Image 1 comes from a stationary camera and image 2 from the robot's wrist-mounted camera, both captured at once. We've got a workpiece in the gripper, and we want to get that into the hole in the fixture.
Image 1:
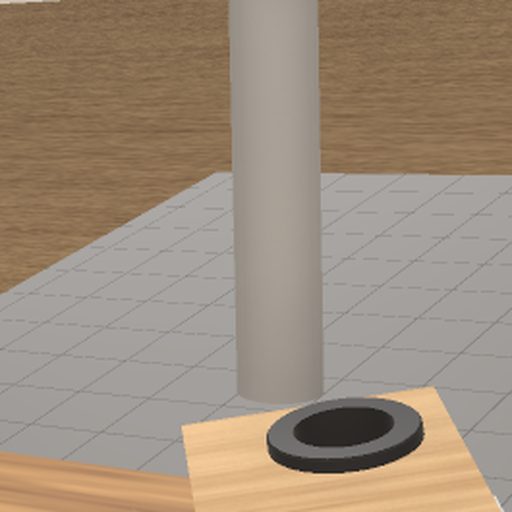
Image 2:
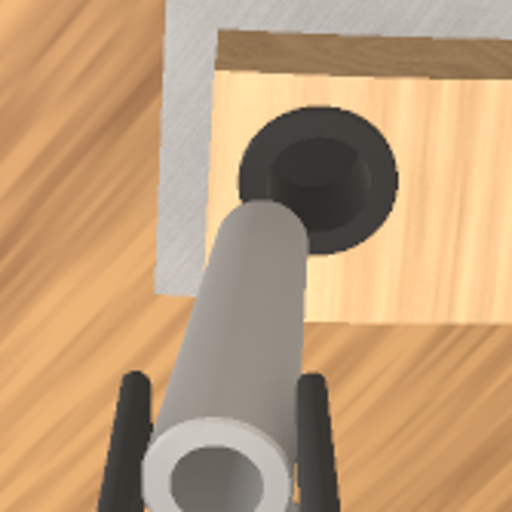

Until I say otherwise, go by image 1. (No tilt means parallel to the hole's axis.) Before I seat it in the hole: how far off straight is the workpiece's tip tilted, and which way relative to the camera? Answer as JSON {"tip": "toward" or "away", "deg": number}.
{"tip": "toward", "deg": 4}
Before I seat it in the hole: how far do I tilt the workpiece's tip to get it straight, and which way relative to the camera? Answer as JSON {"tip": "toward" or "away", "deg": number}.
{"tip": "away", "deg": 4}
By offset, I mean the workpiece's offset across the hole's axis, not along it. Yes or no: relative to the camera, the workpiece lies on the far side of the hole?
Yes
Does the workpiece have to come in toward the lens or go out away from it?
in
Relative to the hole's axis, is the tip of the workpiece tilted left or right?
left
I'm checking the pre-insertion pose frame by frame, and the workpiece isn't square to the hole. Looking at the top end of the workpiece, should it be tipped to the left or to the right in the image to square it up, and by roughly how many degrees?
To the left, about 8°
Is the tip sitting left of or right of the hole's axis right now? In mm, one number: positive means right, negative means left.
-10
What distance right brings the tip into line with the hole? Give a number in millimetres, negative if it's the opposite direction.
10
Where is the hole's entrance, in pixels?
(343, 426)
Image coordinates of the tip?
(280, 391)
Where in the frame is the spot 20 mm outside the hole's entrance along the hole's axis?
(327, 324)
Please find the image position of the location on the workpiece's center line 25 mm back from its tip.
(277, 261)
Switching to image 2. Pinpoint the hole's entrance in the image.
(318, 185)
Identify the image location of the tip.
(261, 243)
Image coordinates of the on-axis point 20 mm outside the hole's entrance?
(324, 229)
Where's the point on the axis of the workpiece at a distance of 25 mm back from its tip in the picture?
(253, 286)
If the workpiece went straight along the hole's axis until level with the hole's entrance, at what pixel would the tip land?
(261, 232)
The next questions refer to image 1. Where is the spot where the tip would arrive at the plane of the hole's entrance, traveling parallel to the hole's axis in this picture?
(284, 415)
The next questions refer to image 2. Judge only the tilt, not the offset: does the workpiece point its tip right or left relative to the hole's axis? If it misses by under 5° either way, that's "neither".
neither
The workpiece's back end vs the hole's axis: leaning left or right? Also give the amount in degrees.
left, 3°
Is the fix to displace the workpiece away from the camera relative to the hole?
No
